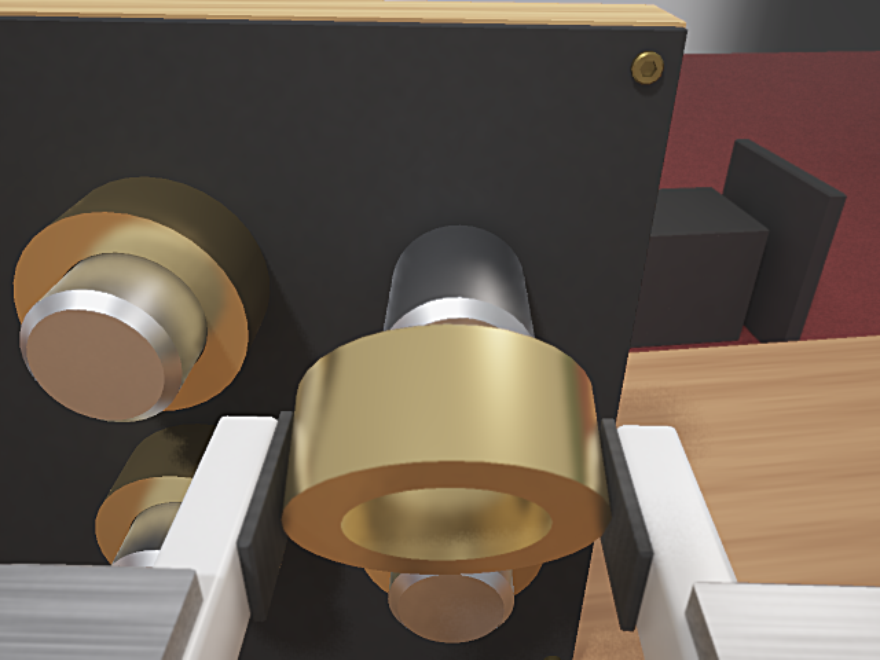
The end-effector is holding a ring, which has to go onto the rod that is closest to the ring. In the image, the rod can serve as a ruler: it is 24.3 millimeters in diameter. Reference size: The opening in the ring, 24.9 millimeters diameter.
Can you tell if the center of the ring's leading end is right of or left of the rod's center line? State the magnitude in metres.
left, 0.0018 m

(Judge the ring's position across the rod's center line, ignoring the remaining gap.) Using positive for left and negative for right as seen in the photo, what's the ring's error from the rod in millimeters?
+1.8 mm

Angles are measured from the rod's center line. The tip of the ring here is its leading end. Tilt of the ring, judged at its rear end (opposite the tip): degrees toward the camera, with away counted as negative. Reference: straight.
-24°

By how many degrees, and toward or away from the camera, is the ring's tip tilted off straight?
24 degrees, toward the camera.

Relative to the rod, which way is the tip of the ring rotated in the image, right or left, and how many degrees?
Left, 2 degrees

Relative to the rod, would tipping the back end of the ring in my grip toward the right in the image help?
No

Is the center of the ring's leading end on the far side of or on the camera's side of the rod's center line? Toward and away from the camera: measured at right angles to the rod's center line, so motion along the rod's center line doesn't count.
camera's side

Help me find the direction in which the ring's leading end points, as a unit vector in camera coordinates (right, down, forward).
[-0.01, -0.82, 0.57]

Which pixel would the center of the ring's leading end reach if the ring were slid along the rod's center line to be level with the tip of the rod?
(446, 355)

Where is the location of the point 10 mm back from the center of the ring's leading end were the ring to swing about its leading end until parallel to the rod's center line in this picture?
(443, 458)
